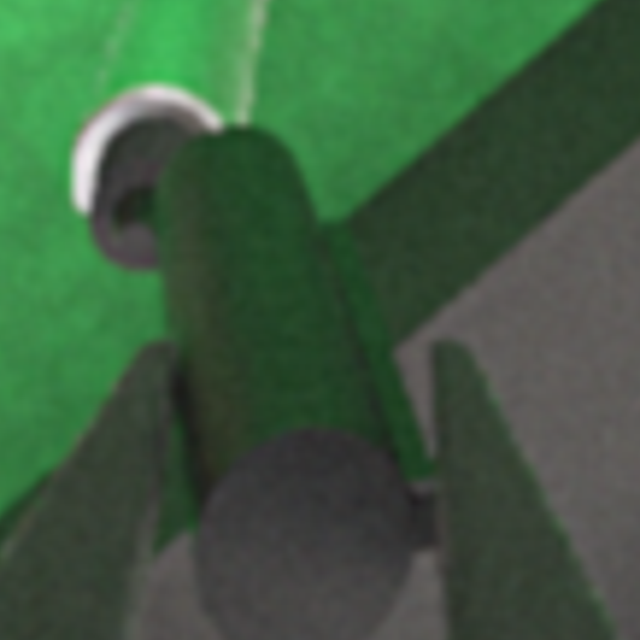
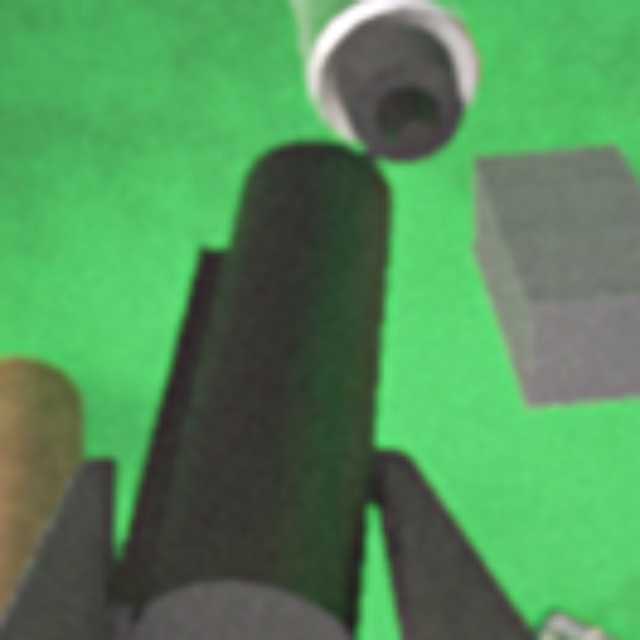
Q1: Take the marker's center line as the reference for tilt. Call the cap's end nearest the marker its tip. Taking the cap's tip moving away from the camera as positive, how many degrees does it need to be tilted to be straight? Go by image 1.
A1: -7°
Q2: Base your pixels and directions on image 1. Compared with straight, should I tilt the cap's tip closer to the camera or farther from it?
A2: Closer to the camera.
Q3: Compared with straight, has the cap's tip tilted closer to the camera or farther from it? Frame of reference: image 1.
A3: Farther from the camera.
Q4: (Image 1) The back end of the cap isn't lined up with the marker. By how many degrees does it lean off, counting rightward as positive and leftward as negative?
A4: +9°
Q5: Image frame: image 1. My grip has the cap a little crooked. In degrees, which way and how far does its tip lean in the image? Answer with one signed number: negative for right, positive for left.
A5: 9°
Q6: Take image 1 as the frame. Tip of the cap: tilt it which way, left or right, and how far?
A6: 9° to the right
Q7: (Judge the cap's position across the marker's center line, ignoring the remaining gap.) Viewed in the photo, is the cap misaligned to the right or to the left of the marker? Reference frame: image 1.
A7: Right
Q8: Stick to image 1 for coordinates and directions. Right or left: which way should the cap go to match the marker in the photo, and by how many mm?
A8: Left, 9 mm
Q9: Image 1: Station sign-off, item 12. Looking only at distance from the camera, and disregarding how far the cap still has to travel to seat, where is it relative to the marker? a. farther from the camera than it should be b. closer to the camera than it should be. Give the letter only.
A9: b
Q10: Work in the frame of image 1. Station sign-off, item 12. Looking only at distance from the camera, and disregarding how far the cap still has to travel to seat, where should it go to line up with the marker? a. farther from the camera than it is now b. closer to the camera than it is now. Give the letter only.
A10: a
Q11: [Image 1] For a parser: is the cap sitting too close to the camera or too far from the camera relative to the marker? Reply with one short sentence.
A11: It is too close to the camera.
